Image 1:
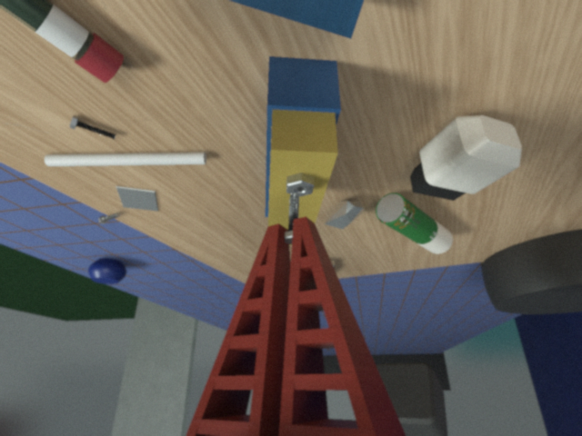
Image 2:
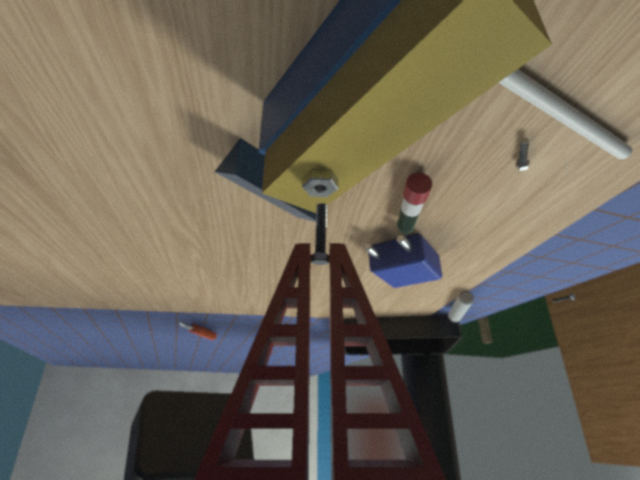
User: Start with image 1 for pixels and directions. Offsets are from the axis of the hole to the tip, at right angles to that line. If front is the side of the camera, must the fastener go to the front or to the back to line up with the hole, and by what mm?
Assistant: To the back, 2.1 mm.

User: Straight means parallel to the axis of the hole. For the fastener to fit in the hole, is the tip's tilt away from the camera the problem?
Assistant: Yes

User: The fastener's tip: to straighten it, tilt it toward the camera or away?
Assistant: Toward, by 7°.

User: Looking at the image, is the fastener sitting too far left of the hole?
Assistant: Yes
